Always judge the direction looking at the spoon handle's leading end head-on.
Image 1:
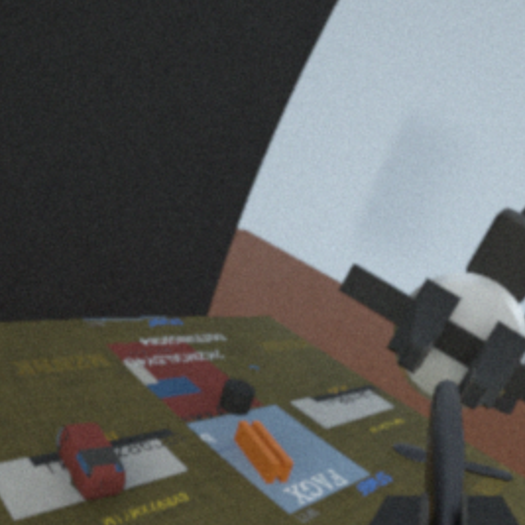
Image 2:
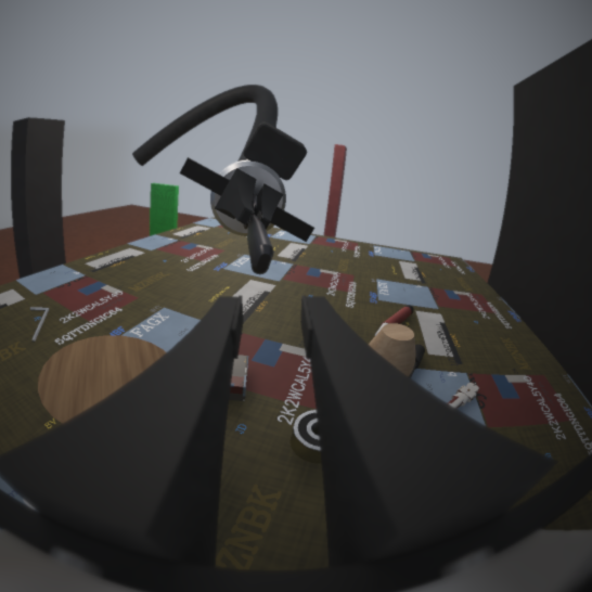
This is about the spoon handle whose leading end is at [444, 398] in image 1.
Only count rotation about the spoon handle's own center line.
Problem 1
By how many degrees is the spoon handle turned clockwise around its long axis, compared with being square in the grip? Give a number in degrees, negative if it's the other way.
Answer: -11
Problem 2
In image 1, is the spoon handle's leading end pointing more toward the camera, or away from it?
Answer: away
